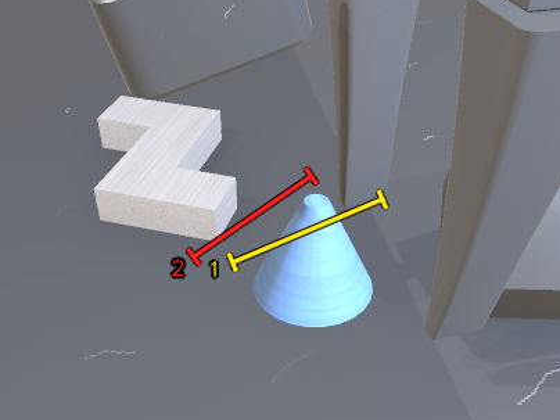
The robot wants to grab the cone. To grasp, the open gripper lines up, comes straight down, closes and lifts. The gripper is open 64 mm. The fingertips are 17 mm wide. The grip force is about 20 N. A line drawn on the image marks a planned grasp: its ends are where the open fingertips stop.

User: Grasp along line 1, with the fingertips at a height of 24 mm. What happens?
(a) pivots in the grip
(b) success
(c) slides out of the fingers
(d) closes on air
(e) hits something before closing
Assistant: b
